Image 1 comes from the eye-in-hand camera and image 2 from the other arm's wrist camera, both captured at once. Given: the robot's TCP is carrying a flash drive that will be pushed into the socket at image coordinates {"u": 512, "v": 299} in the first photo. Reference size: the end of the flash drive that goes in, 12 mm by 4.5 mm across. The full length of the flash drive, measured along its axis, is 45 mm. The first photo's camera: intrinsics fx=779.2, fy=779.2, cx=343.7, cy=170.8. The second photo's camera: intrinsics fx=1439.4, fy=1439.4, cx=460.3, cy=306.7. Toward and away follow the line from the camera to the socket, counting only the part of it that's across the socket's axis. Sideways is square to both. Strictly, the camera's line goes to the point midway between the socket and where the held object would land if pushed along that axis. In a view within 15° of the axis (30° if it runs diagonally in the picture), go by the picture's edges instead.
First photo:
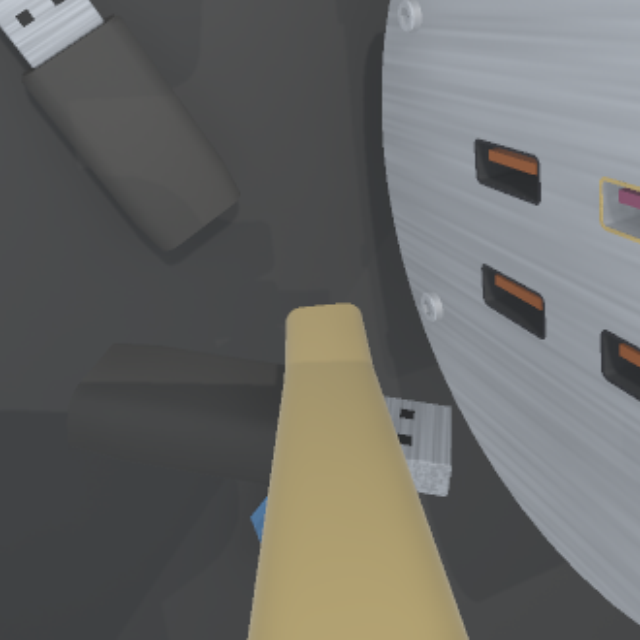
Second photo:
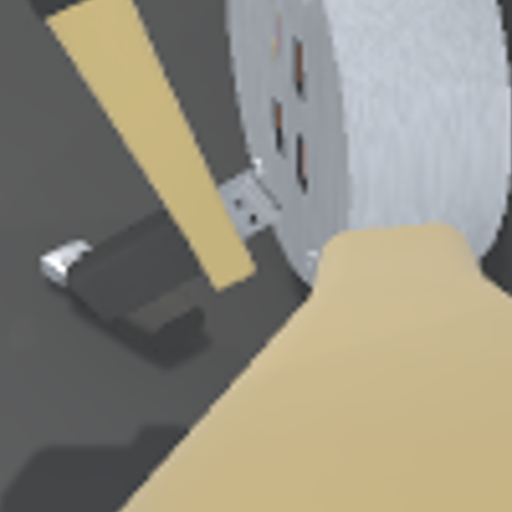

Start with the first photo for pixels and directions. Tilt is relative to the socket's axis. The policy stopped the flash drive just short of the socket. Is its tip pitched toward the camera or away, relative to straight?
Its tip is pitched toward the camera.

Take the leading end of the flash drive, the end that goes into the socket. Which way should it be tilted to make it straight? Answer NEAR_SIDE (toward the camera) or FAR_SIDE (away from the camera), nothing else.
FAR_SIDE

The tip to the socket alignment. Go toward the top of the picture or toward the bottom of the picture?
up

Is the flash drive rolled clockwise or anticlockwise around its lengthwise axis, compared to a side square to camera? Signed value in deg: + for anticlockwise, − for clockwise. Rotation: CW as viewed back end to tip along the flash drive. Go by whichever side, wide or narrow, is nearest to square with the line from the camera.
-36
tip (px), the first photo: (450,449)
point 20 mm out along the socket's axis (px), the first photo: (370,342)
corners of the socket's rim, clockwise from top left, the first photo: (483,265), (542,298), (544,337), (485,301)
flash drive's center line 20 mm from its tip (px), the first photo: (290,423)
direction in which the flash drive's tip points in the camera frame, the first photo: [0.99, 0.13, -0.10]
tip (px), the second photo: (267,192)
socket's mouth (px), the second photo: (301,163)
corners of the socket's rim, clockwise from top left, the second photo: (297,132), (304,143), (305,193), (298,181)
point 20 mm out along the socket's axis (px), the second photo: (214,177)
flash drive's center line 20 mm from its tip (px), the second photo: (187,237)
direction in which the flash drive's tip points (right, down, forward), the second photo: [0.87, -0.47, -0.15]
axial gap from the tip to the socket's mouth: 12.4 mm
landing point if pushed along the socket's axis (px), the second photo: (323,182)
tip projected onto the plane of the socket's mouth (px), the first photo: (533,418)
